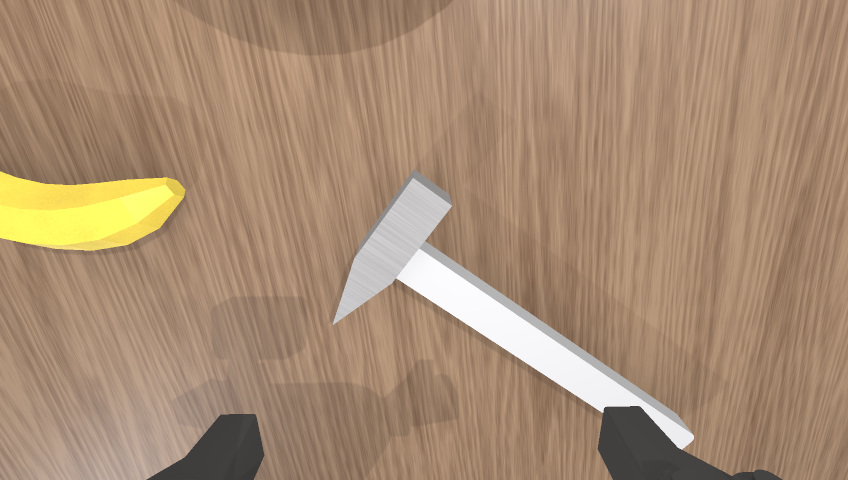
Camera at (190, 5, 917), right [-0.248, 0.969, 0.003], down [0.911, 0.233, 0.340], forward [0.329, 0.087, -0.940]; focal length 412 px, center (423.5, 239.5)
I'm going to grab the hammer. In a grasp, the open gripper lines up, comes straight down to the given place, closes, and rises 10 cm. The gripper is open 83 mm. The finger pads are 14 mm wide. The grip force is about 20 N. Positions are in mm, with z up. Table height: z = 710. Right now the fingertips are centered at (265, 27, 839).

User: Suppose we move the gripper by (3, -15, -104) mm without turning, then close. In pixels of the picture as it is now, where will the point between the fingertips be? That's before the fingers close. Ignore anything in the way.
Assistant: (394, 262)

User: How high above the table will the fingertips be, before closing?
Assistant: 24 mm

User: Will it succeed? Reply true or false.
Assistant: false

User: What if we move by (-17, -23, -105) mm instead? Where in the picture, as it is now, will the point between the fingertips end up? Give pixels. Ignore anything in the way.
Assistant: (387, 218)

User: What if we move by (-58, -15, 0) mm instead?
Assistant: (433, 191)

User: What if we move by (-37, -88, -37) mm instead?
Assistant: (155, 170)

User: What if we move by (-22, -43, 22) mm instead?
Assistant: (220, 383)

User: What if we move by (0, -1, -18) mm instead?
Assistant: (425, 382)

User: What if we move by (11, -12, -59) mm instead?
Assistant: (390, 330)

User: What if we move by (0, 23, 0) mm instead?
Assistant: (519, 450)
